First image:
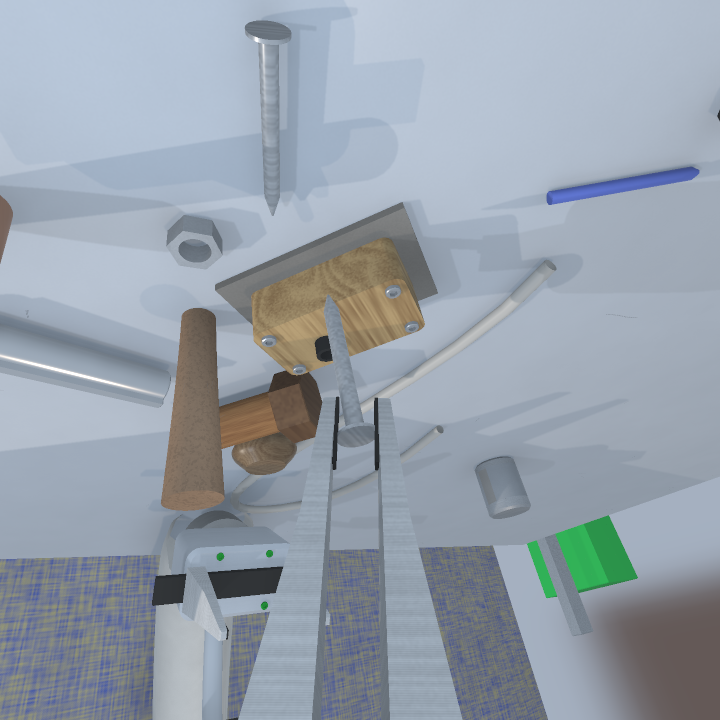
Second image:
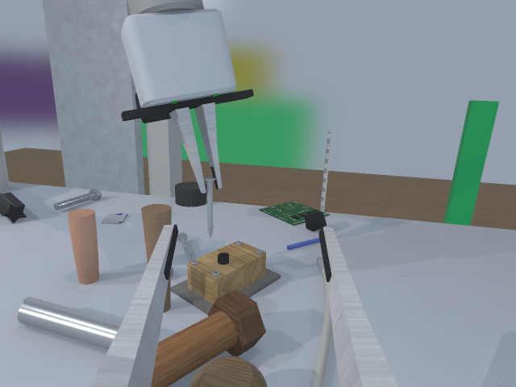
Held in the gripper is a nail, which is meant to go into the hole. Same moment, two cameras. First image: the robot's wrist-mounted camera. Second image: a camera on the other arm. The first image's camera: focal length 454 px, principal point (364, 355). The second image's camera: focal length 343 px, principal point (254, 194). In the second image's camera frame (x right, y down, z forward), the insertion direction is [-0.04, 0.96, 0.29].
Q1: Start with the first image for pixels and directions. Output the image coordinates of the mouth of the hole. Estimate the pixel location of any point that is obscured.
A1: (328, 355)
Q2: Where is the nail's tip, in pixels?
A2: (328, 295)
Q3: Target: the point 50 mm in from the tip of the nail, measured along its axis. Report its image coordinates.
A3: (354, 421)
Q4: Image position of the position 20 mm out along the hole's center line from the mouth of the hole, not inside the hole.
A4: (335, 398)
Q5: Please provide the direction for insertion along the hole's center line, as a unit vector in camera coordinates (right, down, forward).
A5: [-0.18, -0.82, 0.55]
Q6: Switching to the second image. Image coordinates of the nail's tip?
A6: (210, 237)
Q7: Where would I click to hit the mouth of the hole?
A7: (223, 255)
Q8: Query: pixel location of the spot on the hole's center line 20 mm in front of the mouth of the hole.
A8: (223, 232)
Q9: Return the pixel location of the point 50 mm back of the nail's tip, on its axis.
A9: (209, 183)
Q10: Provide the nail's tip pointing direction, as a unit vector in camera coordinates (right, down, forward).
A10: [-0.01, 0.98, 0.21]
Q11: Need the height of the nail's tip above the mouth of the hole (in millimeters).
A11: 0.2 mm
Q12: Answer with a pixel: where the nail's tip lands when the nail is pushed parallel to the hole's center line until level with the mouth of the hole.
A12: (210, 237)
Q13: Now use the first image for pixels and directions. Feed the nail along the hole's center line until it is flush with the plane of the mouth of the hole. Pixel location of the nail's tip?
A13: (328, 294)
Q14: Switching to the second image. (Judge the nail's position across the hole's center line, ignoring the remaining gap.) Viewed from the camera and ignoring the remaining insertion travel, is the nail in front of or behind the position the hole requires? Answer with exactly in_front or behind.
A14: behind
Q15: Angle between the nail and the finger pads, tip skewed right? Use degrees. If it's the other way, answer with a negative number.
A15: -11.3
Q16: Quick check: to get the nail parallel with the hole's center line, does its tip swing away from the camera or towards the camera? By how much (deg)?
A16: Away, 4.8°
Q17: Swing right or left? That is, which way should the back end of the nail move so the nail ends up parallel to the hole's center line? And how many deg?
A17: Right, 1.0°
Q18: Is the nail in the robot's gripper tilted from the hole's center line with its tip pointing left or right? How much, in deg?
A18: Right, 1.0°
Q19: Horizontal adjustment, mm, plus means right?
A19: 11.3 mm
